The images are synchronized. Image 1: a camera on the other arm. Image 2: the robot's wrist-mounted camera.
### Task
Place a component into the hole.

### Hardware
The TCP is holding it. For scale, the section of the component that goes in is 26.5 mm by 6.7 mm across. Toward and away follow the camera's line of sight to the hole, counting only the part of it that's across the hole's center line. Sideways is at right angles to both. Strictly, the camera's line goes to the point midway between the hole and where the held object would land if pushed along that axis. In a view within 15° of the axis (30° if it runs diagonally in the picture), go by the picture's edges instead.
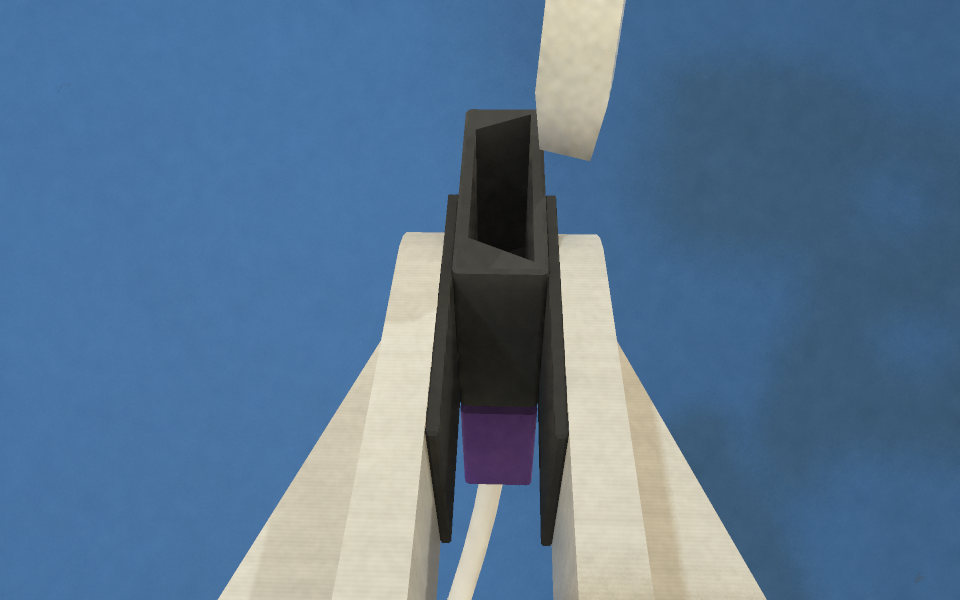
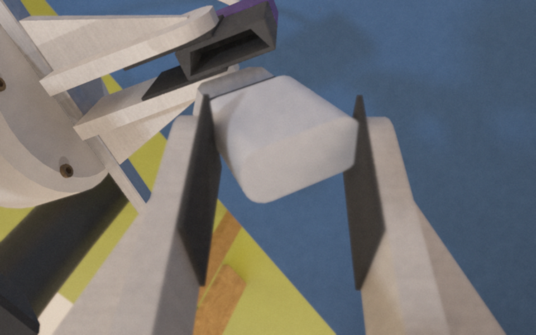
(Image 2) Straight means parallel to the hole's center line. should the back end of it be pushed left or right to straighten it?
left

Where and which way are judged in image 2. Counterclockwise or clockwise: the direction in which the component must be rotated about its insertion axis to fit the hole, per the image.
counterclockwise

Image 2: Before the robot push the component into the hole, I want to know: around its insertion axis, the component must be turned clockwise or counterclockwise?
Counterclockwise

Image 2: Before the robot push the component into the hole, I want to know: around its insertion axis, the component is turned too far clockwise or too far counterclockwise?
Too far clockwise

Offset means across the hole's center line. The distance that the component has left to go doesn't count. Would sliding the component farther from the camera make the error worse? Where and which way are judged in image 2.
Yes

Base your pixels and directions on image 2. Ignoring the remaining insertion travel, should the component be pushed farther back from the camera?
No.

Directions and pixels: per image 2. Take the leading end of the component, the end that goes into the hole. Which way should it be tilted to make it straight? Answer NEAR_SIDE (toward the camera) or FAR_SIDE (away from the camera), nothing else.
NEAR_SIDE

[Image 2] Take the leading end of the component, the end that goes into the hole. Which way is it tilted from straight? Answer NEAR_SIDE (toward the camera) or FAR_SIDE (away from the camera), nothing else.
FAR_SIDE

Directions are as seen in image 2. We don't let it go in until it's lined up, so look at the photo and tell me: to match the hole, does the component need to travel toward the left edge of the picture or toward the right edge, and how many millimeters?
Toward the left edge, 4.0 mm
